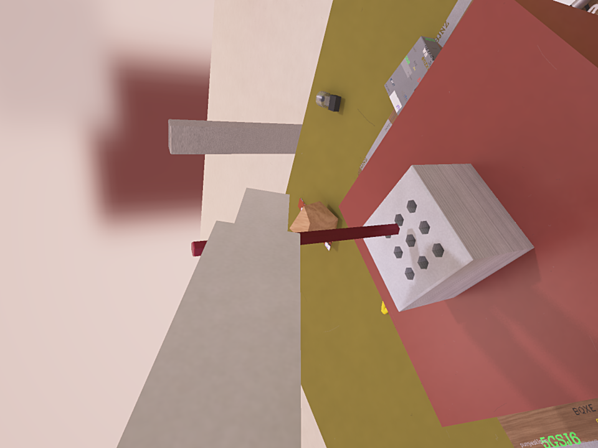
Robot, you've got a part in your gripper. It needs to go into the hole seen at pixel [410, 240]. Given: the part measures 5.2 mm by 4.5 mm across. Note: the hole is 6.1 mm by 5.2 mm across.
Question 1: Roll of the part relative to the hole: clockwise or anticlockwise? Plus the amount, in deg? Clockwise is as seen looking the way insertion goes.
2° anticlockwise

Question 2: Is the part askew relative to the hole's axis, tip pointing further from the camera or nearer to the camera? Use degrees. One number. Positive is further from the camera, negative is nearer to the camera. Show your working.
If it were straight, the part would be seen about 49° from end-on
It's seen about 48° from end-on
Its back end leans 49 - 48 = 1° nearer to the camera, so its tip points further from the camera
Final answer: 1

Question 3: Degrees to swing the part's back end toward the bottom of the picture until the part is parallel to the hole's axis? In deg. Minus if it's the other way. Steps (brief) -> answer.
Tip at (396, 229)
50 mm back along its center line: (283, 240)
If it were straight, that would be at (282, 243)
The difference has a component of 3.0 px toward the top of the picture
At about 2.94 px/mm, that's 3.0 / 2.94 = 1.0 mm
Its back end leans asin(1.0 / 50) = 1° that way, so its tip points toward the bottom of the picture
Final answer: 1

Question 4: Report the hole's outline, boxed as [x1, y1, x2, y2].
[405, 234, 415, 247]

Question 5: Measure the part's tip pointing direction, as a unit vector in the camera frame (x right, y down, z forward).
[0.89, -0.07, 0.45]

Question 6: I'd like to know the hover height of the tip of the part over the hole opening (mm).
7.3

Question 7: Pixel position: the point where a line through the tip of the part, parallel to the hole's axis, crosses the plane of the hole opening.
(409, 227)
